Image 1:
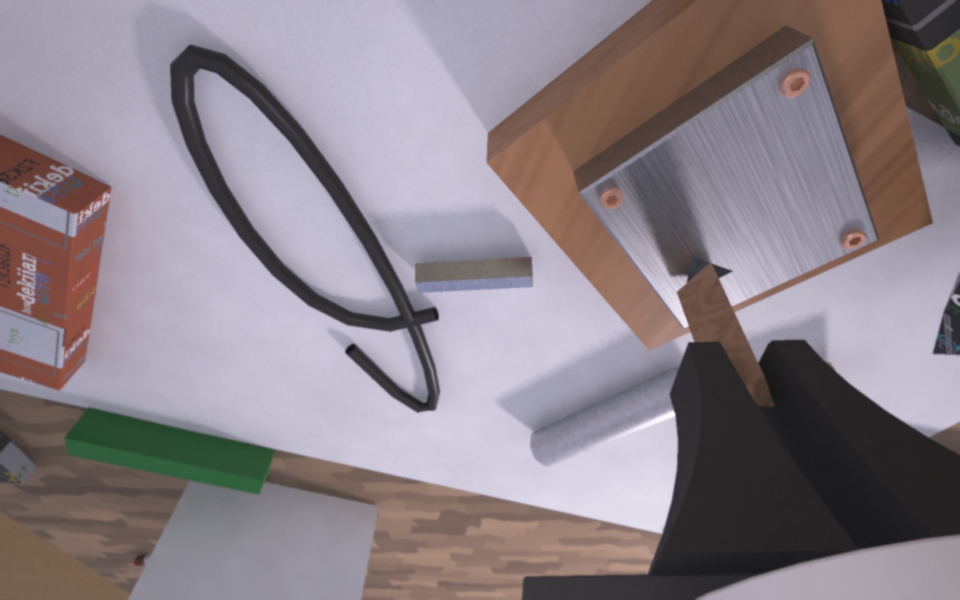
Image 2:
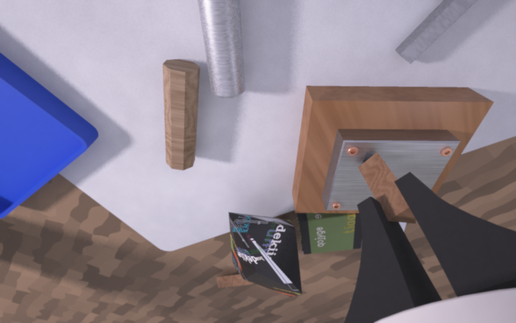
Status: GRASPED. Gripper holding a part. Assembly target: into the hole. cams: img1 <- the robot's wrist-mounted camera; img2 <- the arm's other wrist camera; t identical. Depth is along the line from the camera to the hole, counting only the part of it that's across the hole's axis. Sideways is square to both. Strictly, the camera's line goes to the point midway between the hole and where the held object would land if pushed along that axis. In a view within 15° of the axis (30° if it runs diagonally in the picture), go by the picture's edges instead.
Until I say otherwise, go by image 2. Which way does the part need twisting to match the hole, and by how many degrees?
Counterclockwise, 38°

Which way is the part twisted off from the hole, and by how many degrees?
Clockwise, 38°

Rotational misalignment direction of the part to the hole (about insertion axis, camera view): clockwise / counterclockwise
clockwise

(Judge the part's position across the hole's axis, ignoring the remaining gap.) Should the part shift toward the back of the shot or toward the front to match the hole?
Toward the back

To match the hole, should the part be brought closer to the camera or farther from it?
Farther

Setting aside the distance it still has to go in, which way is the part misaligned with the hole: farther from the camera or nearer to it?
Nearer

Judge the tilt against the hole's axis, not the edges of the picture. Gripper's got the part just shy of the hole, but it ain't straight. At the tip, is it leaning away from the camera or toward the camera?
Away

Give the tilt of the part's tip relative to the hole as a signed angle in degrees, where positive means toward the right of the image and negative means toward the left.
-2°

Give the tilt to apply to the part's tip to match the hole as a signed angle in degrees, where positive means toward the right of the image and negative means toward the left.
+2°

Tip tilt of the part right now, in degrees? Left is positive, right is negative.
+2°
